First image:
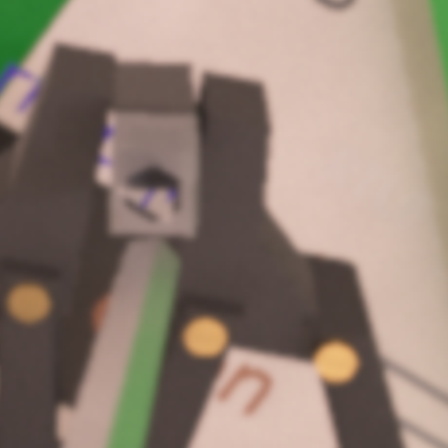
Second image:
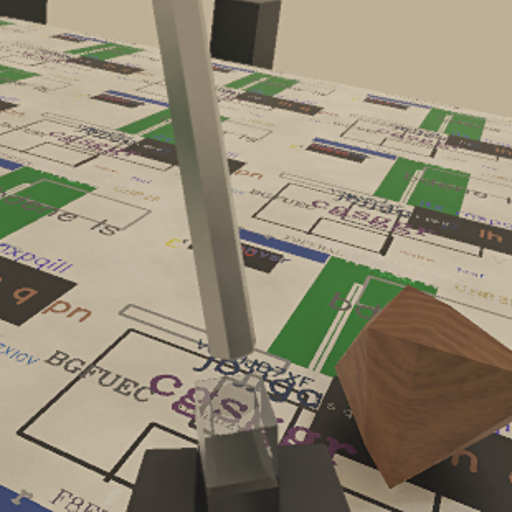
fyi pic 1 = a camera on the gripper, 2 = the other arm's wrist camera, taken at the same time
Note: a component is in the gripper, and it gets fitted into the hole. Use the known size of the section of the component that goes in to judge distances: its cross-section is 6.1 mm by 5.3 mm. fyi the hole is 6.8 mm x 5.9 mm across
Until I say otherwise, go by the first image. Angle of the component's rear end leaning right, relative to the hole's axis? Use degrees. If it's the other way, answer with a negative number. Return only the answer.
-4
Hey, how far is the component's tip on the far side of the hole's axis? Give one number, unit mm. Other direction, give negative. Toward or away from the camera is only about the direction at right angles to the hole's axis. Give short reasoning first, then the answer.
The first image: tip at x=150, y=264, hole at x=153, y=193
The second image: tip at x=233, y=351, hole at x=234, y=399
Let g be the gap along the axis, d the offset away from the first image's camera, and s the offset to the right in the first image
s ≈ -0.4 mm
In the first image it looks 6.8 mm out along the axis: 0.47 g + 0.88 d = 6.8
In the second image it looks 5.4 mm out along the axis: 0.77 g - 0.63 d + 0.13 s = 5.4
Solving: g = 9.3 mm, d = 2.7 mm
=> +2.7
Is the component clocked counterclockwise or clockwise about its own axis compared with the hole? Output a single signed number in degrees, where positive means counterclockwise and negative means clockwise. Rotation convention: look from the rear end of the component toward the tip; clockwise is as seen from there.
-17
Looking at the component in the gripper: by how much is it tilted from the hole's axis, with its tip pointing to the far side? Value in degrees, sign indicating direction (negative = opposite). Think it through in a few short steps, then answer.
If it were straight, the component would be seen about 31° from end-on
It's seen about 17° from end-on
Its rear end leans 31 - 17 = 14° to the near side, so its tip points to the far side
=> +14
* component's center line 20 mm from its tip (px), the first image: x=132, y=330
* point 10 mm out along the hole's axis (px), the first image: x=154, y=243
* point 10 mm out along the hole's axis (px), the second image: x=232, y=333
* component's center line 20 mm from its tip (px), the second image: x=207, y=189
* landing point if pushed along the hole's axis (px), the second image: x=235, y=415
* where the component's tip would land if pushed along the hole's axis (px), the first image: x=149, y=216
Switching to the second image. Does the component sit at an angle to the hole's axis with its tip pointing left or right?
right
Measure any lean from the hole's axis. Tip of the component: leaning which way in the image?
Right
